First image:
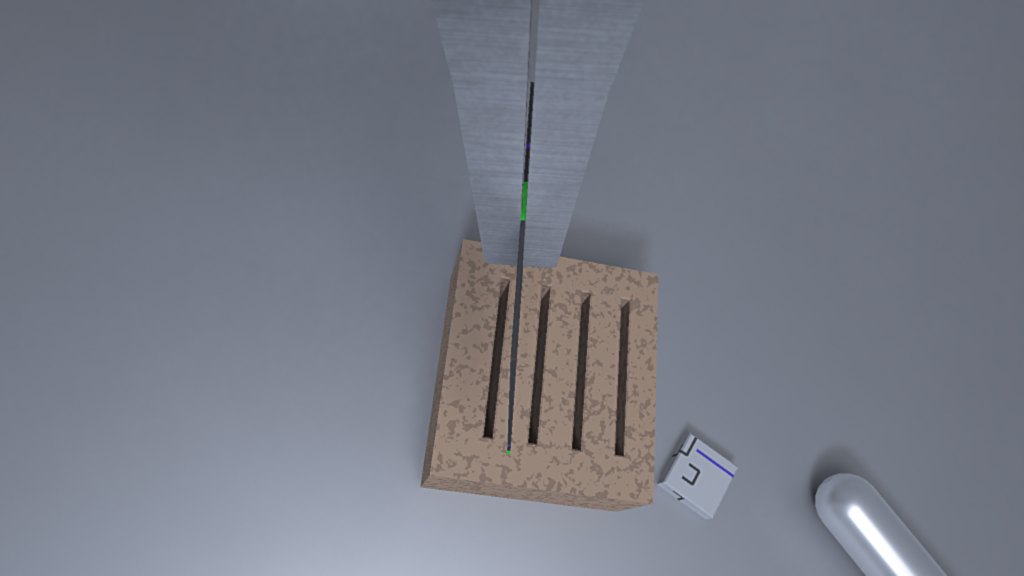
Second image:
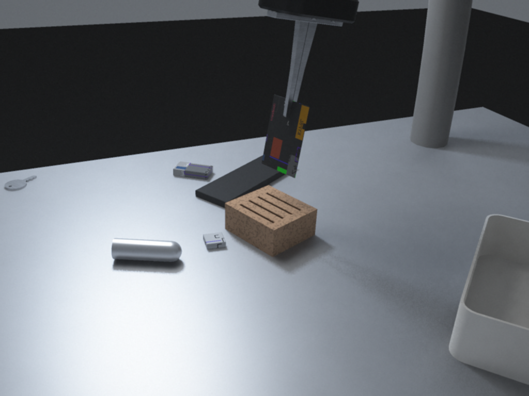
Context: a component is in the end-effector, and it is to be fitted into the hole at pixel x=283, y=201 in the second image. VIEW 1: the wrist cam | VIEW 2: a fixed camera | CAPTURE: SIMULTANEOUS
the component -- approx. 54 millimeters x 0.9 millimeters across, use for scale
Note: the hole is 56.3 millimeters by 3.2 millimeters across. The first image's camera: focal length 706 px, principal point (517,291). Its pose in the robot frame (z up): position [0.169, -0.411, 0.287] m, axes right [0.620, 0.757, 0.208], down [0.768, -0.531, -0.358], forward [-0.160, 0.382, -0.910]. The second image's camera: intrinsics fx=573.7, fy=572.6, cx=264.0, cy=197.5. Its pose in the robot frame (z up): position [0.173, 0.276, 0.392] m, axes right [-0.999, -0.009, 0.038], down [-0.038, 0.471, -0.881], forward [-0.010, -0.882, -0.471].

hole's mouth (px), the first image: (497,353)
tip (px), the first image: (515,358)
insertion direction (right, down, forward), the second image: [-0.04, 0.88, 0.47]
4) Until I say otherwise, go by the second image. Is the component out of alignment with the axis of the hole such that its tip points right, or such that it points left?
left
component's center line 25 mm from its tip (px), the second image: (281,150)
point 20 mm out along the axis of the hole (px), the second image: (284,186)
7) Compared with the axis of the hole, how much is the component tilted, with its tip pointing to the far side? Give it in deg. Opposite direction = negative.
-8
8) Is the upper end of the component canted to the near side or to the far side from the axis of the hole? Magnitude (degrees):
8 degrees to the far side
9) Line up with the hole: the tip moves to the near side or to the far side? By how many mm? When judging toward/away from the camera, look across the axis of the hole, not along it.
8.3 mm to the near side
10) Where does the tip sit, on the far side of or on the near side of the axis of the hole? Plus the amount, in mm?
8.3 mm to the far side
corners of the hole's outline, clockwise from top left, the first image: (501,277), (510,278), (493,437), (483,436)
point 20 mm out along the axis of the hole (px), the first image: (509,336)
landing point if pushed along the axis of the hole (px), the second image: (276,197)
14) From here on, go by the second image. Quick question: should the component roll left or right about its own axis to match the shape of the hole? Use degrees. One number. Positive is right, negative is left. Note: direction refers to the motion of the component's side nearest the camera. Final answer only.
-2
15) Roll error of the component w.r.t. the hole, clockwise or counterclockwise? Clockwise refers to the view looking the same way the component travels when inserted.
counterclockwise
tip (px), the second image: (277,170)
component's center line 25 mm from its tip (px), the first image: (517,328)
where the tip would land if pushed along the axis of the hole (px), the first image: (492,388)
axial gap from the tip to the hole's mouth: 36.7 mm
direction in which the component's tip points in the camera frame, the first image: [-0.02, 0.39, 0.92]
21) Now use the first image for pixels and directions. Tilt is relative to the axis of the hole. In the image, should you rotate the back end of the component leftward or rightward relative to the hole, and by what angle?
Rightward, 11°
